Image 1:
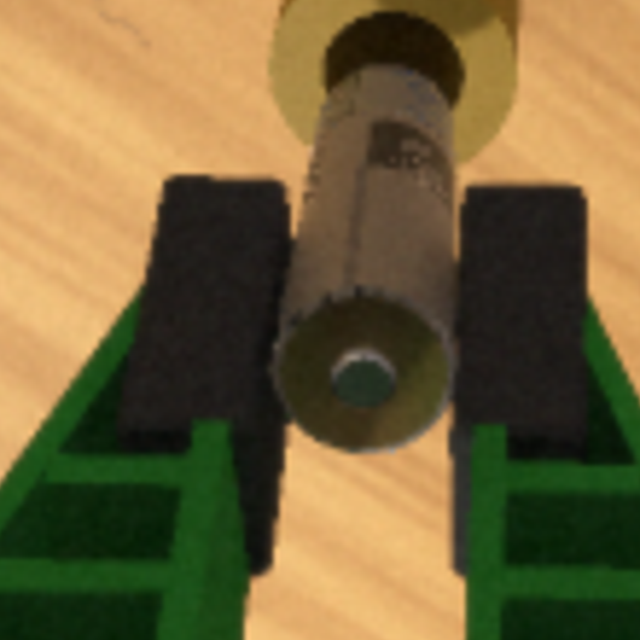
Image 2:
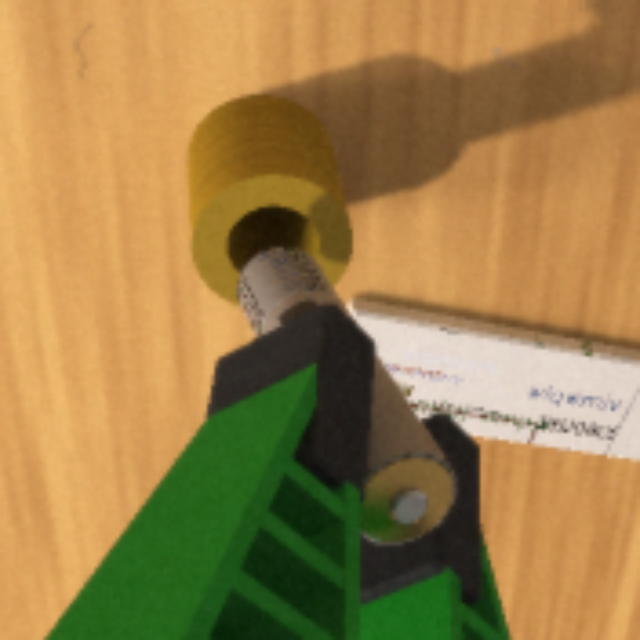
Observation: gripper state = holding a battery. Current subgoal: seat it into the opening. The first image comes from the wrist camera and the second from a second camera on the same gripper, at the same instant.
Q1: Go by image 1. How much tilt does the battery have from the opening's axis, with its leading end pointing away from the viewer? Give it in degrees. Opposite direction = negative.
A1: 12.1
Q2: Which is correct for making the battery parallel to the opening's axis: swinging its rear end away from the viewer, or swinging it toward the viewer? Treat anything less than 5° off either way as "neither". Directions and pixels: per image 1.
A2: away
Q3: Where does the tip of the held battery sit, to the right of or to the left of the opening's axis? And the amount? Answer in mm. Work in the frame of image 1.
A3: 0.0 mm
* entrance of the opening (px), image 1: [393, 74]
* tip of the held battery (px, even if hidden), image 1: [386, 130]
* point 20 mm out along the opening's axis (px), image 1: [375, 208]
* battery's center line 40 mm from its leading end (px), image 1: [367, 345]
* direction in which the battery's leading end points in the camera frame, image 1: [-0.07, -0.35, 0.93]
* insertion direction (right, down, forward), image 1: [-0.02, -0.54, 0.84]
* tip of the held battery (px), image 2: [279, 285]
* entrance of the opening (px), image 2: [273, 246]
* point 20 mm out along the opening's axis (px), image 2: [286, 340]
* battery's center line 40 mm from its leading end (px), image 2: [391, 476]
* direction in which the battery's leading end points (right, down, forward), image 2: [-0.39, -0.51, 0.77]
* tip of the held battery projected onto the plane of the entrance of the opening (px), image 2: [273, 245]
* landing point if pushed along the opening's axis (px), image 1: [393, 74]
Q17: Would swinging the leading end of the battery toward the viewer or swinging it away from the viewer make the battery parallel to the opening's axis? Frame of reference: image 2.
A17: toward
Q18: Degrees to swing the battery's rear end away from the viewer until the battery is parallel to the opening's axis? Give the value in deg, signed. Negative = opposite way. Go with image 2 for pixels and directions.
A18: 4.5
